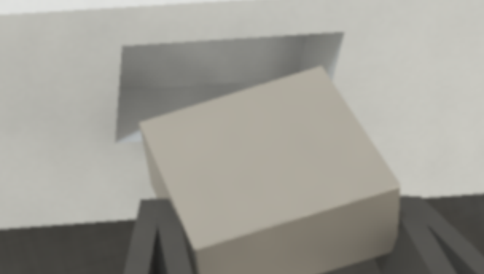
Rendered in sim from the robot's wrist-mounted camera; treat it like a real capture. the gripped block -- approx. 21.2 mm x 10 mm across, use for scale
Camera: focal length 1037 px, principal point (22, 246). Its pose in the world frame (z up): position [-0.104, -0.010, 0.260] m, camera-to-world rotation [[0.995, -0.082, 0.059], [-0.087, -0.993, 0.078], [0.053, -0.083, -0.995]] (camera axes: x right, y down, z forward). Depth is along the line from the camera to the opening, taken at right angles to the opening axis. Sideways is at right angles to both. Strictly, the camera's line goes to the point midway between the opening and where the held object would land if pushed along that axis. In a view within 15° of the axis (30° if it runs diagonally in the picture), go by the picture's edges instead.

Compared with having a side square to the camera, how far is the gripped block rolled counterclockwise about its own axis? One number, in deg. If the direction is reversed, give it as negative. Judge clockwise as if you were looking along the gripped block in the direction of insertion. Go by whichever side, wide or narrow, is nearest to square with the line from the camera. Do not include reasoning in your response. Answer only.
-16
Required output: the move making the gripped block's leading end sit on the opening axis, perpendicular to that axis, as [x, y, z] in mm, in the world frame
[-0.1, 1.2, 1.5]
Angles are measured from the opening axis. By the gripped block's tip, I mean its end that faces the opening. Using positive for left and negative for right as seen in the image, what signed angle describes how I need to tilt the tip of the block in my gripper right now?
-5°
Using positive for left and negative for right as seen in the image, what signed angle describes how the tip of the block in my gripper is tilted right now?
5°
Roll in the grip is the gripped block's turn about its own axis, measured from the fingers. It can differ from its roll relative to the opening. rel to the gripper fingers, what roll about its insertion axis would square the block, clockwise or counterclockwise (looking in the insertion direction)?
clockwise
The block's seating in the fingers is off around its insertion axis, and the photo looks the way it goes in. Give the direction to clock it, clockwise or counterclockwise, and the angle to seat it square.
clockwise, 13°
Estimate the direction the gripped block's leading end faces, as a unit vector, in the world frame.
[-0.09, 0.77, -0.63]
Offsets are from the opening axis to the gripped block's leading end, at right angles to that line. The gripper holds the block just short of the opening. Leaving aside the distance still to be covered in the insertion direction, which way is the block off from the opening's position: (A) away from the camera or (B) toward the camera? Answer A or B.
A
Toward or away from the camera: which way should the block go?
Toward the camera
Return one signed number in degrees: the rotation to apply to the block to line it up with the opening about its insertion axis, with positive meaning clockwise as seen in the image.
13
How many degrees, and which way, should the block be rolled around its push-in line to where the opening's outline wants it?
13° clockwise.
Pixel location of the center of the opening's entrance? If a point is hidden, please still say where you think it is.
(225, 89)
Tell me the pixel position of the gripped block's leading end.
(232, 125)
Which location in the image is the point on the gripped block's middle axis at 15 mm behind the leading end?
(280, 214)
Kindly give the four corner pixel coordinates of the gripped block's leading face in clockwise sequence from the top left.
(138, 121), (321, 64), (322, 130), (150, 183)
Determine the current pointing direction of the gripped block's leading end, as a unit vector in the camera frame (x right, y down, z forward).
[-0.19, -0.70, 0.68]
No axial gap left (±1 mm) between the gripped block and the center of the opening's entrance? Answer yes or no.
no
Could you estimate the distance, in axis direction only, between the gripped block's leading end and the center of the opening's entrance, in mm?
4.4
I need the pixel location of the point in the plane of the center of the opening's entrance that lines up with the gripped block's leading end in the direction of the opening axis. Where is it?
(224, 102)
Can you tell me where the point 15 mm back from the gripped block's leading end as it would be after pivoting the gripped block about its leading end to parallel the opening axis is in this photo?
(266, 216)
